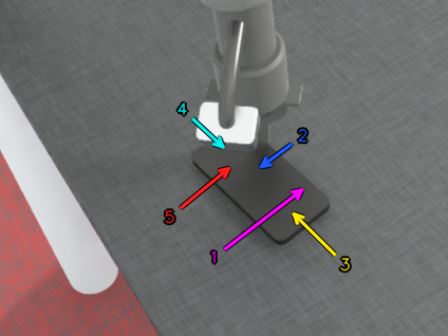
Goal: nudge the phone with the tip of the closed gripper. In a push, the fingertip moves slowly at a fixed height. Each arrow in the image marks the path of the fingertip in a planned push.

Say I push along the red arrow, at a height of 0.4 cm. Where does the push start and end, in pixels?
From (181, 207) to (228, 168)

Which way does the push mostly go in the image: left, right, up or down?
right

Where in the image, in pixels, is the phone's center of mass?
(259, 180)

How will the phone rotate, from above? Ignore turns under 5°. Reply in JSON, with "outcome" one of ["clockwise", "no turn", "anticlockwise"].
{"outcome": "clockwise"}
